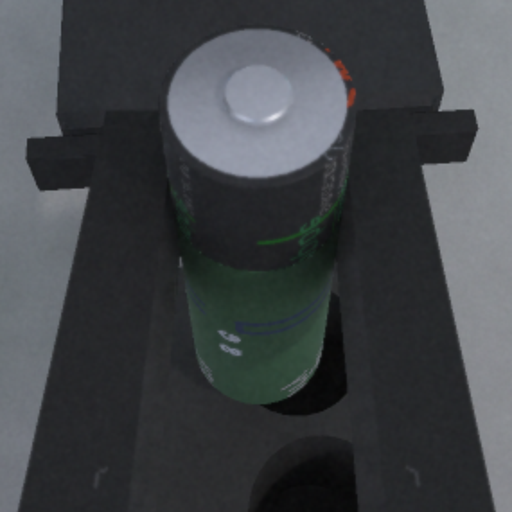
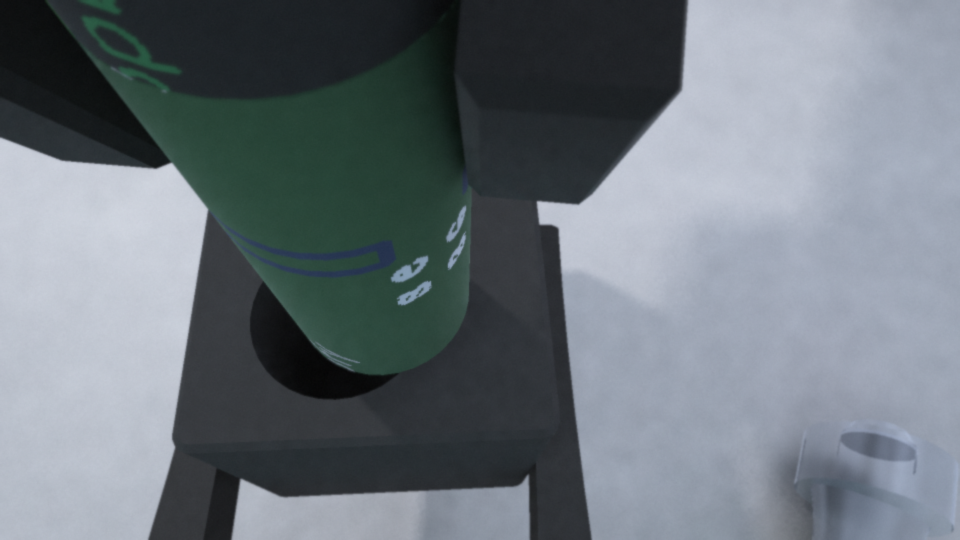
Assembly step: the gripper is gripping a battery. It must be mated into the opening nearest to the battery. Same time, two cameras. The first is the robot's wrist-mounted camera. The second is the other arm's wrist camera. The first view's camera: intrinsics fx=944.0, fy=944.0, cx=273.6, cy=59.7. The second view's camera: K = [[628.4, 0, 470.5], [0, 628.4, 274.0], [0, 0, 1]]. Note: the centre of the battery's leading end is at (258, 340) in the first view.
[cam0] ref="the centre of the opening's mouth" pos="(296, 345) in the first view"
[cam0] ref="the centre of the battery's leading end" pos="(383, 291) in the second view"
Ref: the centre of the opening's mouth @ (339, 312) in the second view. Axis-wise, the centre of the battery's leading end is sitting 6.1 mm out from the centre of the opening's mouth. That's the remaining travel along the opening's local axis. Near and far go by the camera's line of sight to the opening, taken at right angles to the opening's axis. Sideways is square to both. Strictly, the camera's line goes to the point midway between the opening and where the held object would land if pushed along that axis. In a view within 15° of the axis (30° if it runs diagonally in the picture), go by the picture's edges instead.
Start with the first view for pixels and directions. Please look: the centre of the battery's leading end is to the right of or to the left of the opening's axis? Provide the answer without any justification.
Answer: Left
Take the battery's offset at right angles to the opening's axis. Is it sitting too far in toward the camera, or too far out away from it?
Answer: Too far in toward the camera
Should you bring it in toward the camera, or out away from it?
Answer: Out away from it
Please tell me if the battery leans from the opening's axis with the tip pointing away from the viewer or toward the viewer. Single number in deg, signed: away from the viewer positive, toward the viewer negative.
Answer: -3
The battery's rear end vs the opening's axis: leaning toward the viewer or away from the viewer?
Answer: Away
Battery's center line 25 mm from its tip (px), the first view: (258, 276)
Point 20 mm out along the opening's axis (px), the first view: (300, 305)
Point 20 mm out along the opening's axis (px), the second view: (305, 238)
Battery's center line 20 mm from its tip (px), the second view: (359, 214)
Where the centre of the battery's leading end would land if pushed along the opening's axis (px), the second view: (388, 310)
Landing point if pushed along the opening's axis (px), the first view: (258, 351)
